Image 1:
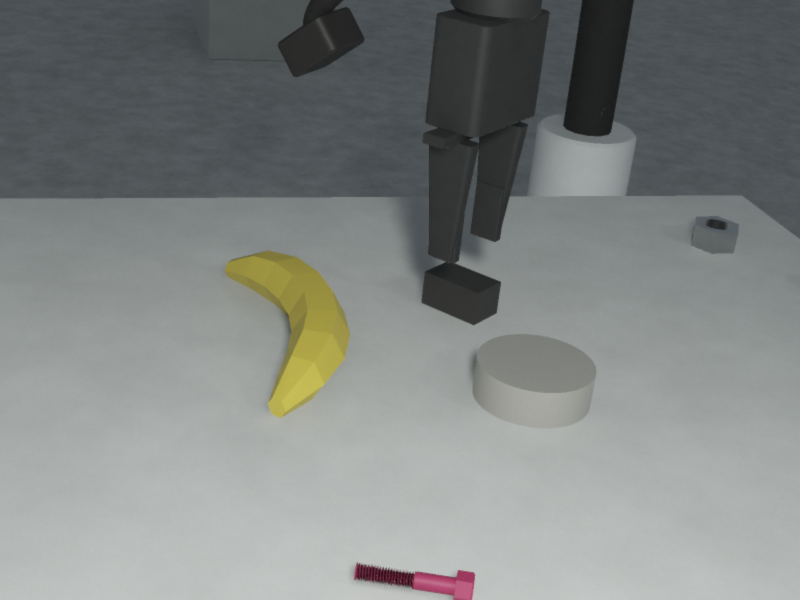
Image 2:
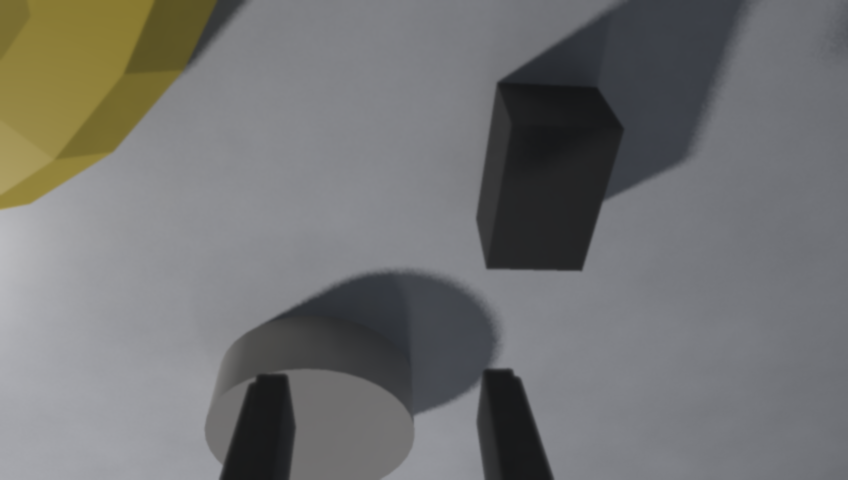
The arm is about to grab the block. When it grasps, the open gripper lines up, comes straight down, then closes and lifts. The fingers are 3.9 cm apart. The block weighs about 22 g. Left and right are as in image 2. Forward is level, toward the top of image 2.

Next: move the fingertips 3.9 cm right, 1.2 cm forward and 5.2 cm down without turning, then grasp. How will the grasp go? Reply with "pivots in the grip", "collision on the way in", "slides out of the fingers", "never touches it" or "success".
success

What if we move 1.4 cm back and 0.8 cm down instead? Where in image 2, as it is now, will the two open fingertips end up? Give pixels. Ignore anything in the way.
(303, 411) and (471, 406)
